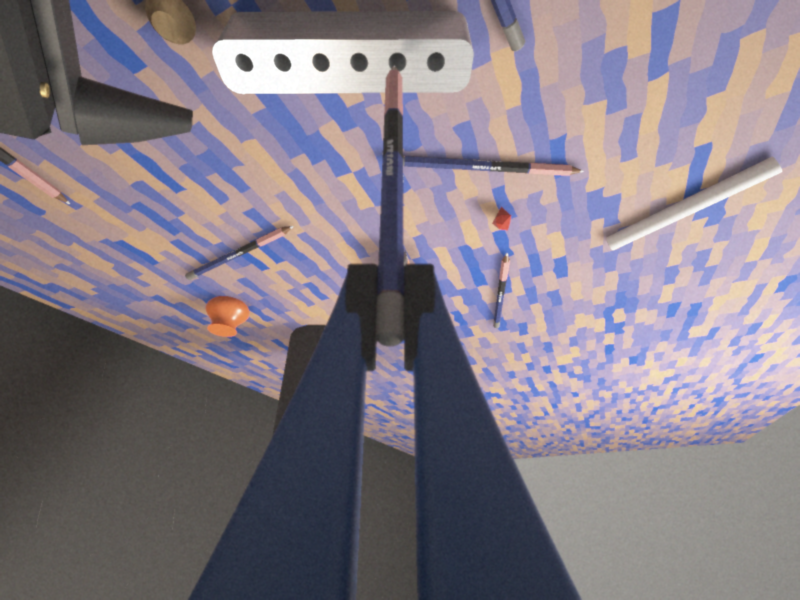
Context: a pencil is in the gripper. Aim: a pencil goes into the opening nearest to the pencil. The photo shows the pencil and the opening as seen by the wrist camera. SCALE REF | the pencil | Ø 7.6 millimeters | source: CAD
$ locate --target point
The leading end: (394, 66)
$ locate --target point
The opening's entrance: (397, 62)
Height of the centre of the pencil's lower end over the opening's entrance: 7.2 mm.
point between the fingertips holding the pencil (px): (391, 272)
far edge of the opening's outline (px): (397, 71)
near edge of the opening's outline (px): (397, 52)
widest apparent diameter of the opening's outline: 20 px
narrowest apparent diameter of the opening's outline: 18 px
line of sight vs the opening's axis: 25°
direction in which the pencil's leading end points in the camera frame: [0.00, -0.84, 0.53]
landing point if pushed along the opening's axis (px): (394, 58)
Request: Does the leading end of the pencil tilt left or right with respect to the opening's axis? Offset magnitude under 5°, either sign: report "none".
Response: none
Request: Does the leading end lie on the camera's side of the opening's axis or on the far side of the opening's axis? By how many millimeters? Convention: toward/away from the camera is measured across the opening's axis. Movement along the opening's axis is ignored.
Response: 2 mm to the camera's side
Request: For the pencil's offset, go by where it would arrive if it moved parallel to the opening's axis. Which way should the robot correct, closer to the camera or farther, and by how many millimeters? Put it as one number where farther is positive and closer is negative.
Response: +2 mm
